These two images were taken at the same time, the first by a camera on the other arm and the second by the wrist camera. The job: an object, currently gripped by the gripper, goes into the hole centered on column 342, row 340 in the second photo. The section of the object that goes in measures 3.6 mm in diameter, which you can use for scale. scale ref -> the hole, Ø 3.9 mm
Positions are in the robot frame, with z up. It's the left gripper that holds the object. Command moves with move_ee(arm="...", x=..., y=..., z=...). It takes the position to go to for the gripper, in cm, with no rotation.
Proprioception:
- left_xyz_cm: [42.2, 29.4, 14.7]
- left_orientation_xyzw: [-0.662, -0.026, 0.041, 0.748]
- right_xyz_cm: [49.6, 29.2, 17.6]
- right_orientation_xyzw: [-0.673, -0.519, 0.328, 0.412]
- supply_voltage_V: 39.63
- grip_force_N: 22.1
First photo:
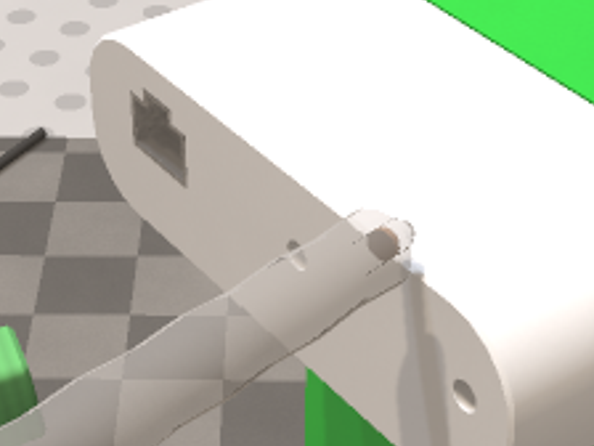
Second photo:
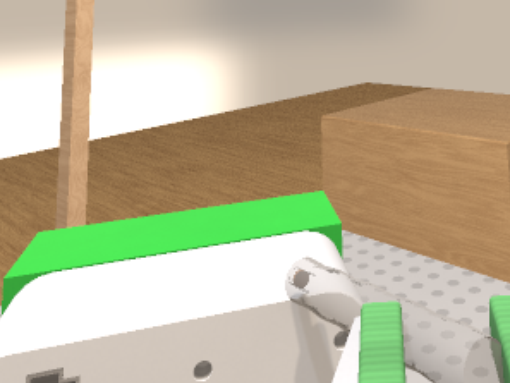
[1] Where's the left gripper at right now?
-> [42.2, 29.4, 14.7]
